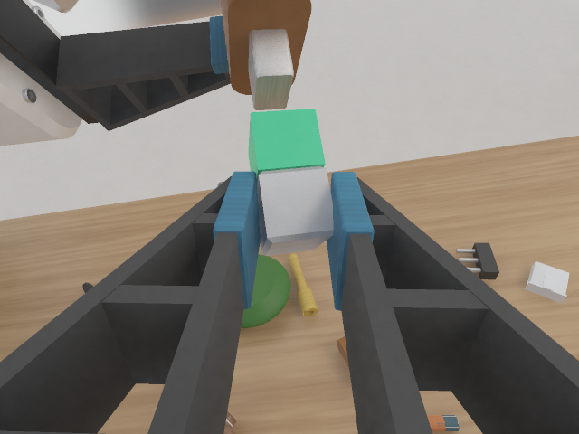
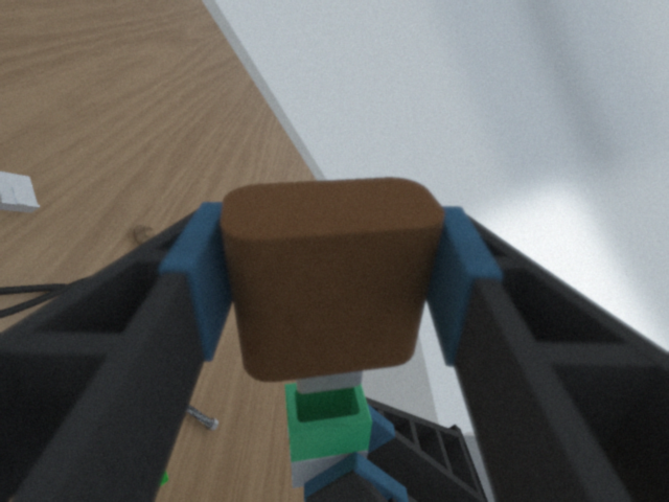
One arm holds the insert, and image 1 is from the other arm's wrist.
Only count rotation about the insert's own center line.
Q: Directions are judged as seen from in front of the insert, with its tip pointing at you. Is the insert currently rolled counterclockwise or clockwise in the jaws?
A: Clockwise
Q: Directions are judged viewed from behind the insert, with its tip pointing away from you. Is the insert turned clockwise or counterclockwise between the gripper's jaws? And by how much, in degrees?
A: 11° counterclockwise
